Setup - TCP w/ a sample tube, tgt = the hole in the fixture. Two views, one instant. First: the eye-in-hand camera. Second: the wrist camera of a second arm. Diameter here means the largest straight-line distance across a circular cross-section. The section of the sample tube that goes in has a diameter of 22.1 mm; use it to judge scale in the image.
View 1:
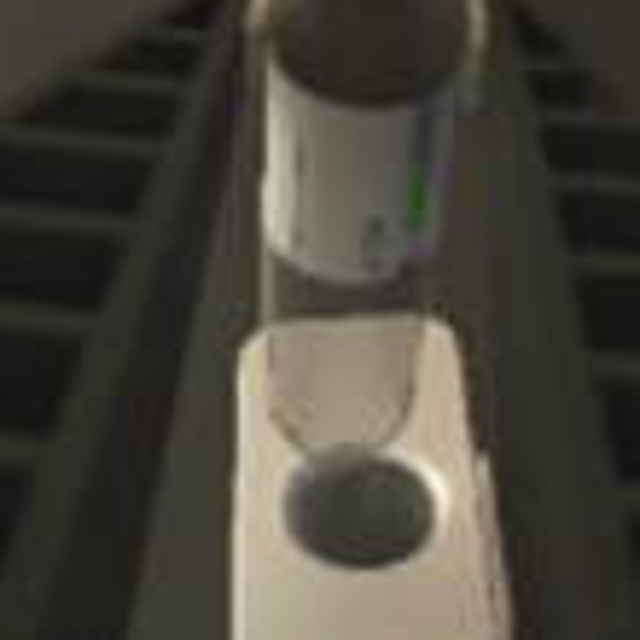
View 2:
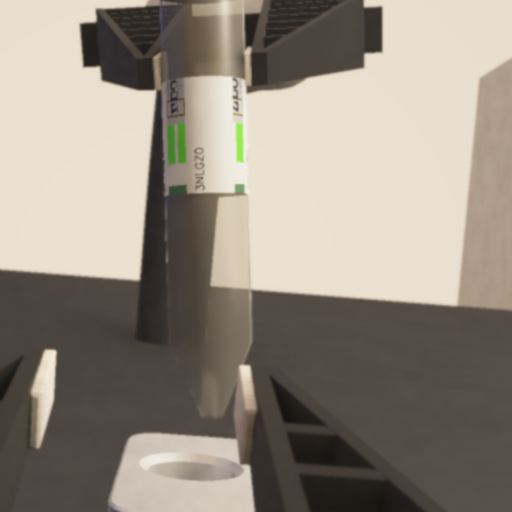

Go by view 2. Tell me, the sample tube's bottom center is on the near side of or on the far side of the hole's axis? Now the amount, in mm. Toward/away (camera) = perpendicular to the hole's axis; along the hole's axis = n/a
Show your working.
View 2: bottom at (212,416), hole at (191,466)
View 1: bottom at (333,466), hole at (365,505)
Let g be the gap along the axis, d the offset away from view 2's camera, and s the offset to the right in view 2
s ≈ 4.5 mm
In view 2 it looks 13.3 mm out along the axis: 0.97 g + 0.26 d = 13.3
In view 1 it looks 6.6 mm out along the axis: 0.57 g - 0.82 d + 0.02 s = 6.6
Solving: g = 13.4 mm, d = 1.3 mm
Final answer: Far side, 1.3 mm
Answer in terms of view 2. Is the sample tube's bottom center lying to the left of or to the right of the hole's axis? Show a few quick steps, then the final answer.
Bottom at (212,416), hole at (191,466)
Gap along the axis ≈ 13.4 mm
Pushed straight in, it lands at (208,466)
Its miss has a component of 16.8 px right
Scale that way ≈ 3.75 px/mm
Offset = 16.8 / 3.75 = 4.5 mm
Final answer: Right
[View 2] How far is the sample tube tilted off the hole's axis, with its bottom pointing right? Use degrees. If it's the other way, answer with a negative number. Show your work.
Bottom at (212,416)
50 mm back along its center line: (207,228)
If it were straight, that would be at (226,229)
The difference has a component of 18.9 px left
At about 3.8 px/mm, that's 18.9 / 3.8 = 5.0 mm
Its tail end leans asin(5.0 / 50) = 6° that way, so its bottom points right
Final answer: +6
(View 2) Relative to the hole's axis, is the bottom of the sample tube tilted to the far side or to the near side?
Near side
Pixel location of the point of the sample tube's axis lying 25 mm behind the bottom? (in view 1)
(340,374)
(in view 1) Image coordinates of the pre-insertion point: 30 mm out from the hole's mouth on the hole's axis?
(356,393)
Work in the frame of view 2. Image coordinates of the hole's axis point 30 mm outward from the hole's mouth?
(199,354)
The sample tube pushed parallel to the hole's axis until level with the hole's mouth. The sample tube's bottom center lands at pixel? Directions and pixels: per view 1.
(338,513)
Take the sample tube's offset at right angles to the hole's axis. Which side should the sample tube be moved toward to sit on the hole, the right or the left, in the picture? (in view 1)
right
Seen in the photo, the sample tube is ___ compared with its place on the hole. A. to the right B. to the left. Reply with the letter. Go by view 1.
B
